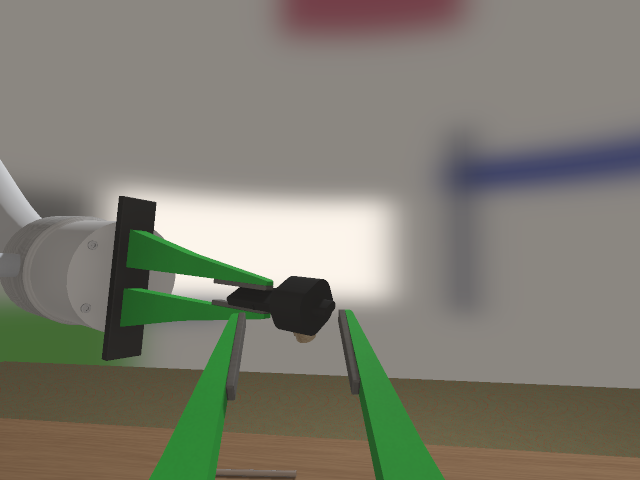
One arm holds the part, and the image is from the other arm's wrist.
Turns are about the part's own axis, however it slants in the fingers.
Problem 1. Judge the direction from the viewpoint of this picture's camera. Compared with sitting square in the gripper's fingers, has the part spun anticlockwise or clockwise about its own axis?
Anticlockwise
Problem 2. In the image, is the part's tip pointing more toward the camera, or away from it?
Toward
